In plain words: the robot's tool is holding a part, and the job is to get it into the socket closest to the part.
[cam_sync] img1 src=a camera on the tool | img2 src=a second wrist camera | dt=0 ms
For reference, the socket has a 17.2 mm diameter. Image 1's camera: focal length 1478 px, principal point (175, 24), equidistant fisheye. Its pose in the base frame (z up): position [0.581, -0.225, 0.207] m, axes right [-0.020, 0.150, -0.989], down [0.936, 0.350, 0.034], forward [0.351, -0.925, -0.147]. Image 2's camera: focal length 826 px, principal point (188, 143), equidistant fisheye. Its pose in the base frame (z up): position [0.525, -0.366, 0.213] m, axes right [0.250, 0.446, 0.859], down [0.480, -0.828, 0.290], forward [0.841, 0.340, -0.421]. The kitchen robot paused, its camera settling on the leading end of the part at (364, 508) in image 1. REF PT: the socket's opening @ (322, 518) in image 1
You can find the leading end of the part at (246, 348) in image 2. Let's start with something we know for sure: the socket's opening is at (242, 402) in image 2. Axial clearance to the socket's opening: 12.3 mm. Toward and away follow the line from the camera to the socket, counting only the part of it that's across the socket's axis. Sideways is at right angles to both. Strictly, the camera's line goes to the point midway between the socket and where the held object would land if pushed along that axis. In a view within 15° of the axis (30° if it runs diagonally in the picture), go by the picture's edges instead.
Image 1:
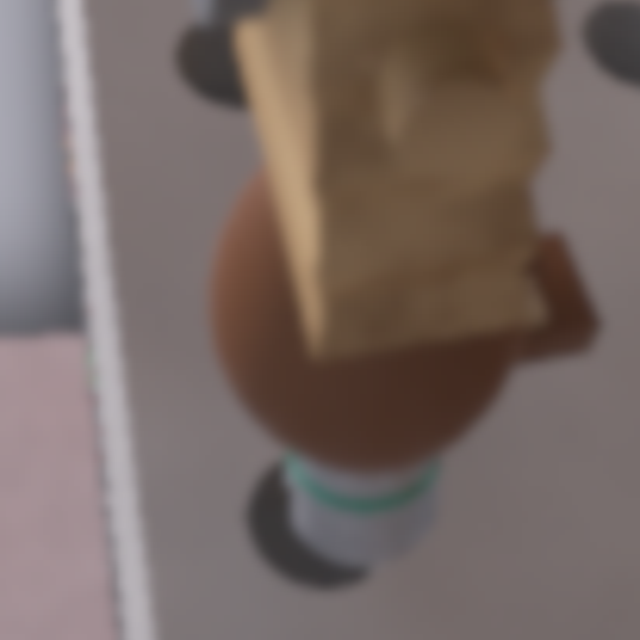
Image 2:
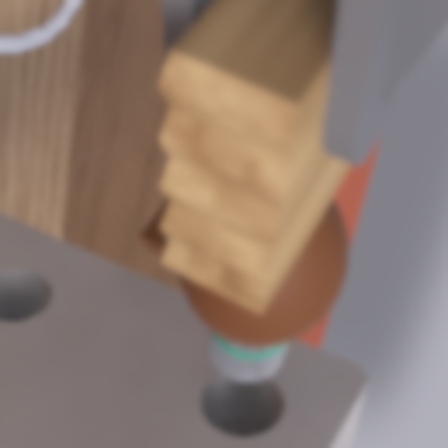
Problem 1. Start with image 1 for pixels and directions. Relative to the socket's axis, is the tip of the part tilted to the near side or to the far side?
near side

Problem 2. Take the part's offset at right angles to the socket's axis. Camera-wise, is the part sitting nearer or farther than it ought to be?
nearer

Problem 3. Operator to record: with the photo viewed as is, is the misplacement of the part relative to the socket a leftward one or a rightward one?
Rightward

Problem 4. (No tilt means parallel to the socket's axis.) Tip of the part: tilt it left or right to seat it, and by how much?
Left by 15°

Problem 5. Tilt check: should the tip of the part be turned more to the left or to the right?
left
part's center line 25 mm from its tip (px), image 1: (367, 362)
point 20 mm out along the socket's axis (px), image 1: (357, 450)
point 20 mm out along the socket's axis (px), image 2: (247, 336)
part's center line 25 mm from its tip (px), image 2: (258, 283)
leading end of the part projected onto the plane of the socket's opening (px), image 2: (243, 388)
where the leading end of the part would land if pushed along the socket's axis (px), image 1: (342, 546)
